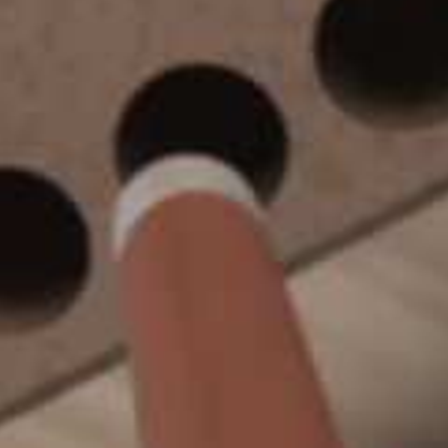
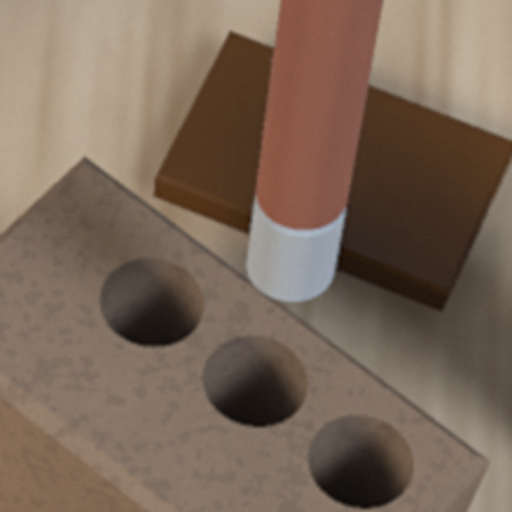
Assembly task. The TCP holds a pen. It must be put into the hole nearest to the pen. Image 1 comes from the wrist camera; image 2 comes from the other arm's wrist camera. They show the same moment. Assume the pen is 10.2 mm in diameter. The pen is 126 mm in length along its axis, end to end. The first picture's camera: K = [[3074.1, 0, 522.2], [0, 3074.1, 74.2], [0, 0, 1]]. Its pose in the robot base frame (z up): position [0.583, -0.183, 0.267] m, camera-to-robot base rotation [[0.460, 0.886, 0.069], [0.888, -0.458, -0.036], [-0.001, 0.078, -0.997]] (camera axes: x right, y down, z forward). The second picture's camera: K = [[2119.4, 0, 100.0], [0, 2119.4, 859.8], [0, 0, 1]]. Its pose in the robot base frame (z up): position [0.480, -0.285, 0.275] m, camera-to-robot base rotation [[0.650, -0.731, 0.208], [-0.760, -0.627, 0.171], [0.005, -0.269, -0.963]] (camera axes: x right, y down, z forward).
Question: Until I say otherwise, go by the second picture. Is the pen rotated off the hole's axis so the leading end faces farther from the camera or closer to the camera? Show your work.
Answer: Leading end at [289, 273]
30 mm back along its center line: [320, 75]
If it were straight, that would be at [331, 100]
The difference has a component of 23.4 px farther from the camera
At about 7.85 px/mm, that's 23.4 / 7.85 = 3.0 mm
Its back end leans asin(3.0 / 30) = 6° that way, so its leading end points closer to the camera
Answer: Closer
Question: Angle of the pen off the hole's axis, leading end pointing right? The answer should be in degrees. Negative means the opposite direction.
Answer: 3
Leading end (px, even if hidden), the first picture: [186, 225]
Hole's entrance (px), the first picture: [201, 149]
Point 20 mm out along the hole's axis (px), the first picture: [183, 200]
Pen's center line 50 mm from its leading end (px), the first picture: [233, 422]
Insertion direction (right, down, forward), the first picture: [-0.04, -0.16, 0.99]
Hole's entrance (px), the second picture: [255, 381]
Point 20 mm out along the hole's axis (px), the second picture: [277, 288]
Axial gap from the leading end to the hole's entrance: 21.9 mm
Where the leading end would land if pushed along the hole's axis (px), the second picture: [264, 375]
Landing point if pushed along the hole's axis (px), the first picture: [206, 166]
